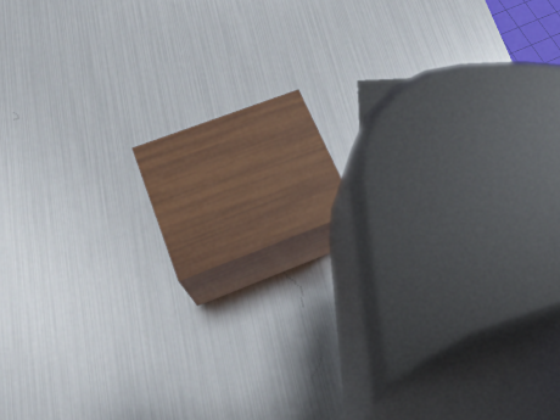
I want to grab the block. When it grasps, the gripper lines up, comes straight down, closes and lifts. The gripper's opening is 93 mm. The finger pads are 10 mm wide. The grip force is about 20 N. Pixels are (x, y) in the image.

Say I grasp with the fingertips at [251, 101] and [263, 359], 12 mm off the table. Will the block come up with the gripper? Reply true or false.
true
